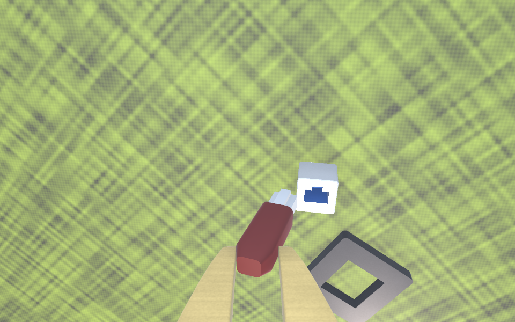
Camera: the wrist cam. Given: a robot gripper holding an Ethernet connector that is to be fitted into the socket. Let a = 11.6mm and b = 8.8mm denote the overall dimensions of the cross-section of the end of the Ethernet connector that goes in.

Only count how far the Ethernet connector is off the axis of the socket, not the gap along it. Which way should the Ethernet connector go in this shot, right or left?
It should go right.
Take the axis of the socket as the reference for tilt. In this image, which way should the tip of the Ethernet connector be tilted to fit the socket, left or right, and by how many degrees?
Left, 11.7 degrees
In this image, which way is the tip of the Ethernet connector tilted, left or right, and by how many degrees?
Right, 11.7 degrees
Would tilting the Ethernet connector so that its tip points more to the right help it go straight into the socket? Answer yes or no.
no
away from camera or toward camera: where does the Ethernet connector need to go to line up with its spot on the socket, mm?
toward camera, 1.3 mm
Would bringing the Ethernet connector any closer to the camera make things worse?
No
